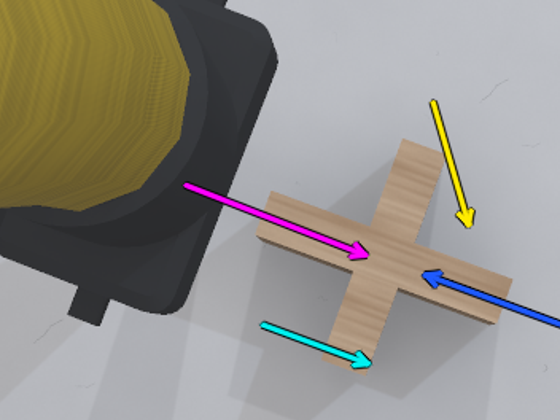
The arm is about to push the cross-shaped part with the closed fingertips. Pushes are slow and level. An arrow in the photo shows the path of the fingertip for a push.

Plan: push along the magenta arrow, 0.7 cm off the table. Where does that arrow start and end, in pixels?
From [186, 185] to [365, 255]

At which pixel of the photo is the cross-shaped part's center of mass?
[383, 259]

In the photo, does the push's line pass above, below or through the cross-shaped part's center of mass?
Through it

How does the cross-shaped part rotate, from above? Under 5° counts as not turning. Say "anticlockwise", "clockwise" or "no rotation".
no rotation
